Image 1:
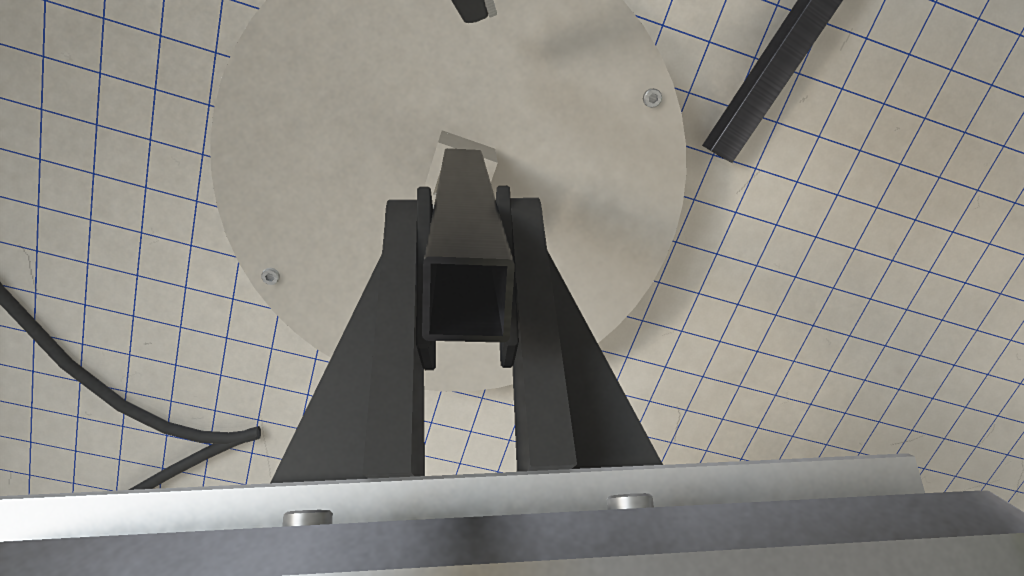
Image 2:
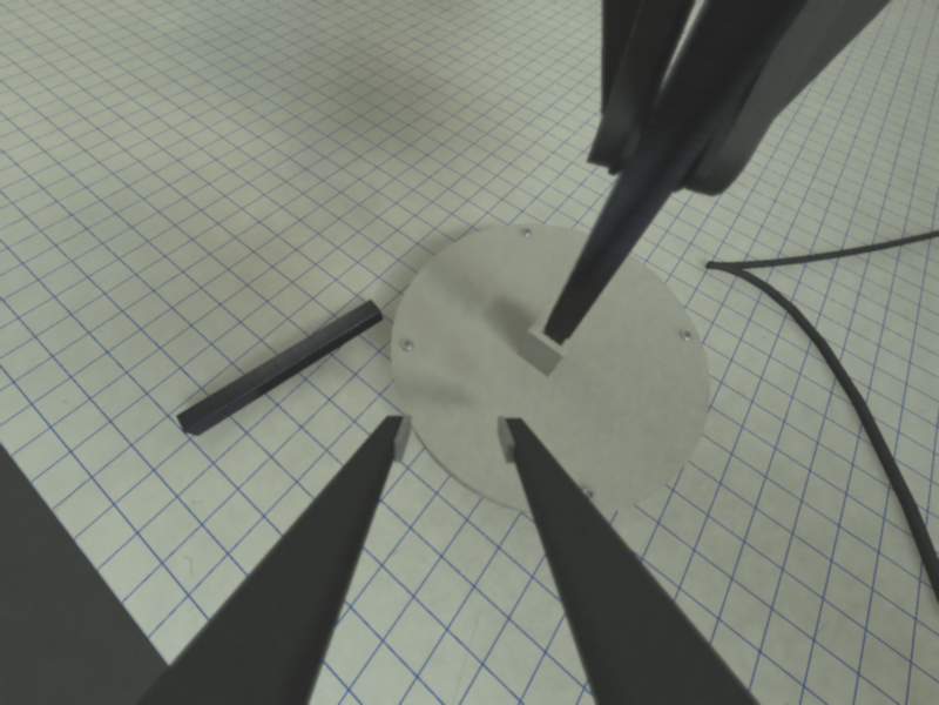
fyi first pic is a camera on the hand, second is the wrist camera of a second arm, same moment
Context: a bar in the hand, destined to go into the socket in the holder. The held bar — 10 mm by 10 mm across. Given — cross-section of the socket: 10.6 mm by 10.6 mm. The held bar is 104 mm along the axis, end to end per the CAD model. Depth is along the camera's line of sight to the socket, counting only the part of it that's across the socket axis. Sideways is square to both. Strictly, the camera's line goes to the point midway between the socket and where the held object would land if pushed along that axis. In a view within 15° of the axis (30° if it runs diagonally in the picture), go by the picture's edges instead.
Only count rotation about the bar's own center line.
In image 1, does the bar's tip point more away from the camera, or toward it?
Away

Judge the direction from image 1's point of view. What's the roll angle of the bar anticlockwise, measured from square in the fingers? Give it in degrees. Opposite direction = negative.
-4

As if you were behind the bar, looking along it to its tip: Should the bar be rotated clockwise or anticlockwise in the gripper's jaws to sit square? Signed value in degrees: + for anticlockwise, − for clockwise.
+4
